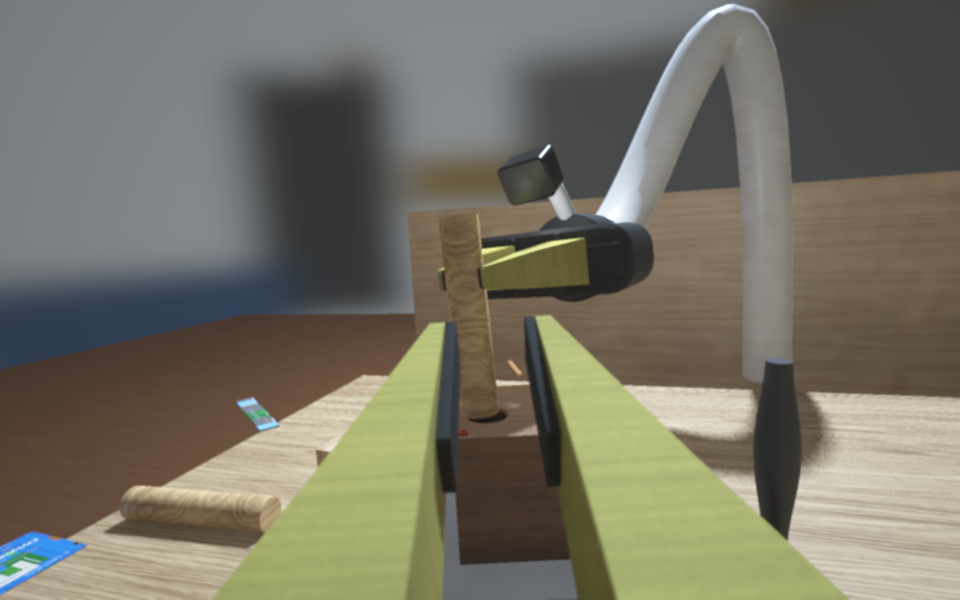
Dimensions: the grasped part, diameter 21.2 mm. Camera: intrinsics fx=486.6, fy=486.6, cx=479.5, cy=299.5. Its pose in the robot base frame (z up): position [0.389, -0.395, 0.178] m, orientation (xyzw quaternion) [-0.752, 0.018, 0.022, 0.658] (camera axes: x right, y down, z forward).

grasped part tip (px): (480, 411)
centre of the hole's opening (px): (487, 415)
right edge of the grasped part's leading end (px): (499, 409)
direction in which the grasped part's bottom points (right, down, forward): [0.11, 0.99, 0.10]
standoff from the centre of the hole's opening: 2.1 mm
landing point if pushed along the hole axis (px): (480, 415)
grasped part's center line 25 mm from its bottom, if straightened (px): (477, 367)
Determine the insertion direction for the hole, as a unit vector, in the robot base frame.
[0.00, 0.00, -1.00]
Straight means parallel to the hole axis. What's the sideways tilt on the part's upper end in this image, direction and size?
Left, 3°
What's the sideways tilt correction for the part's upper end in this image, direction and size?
Right, 3°
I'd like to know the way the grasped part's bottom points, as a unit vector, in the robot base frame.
[0.05, -0.03, -1.00]
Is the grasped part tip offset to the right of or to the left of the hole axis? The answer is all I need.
left
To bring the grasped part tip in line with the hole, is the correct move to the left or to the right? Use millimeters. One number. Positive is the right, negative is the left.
3.8
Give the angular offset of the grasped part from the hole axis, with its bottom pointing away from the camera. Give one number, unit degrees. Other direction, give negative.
-2
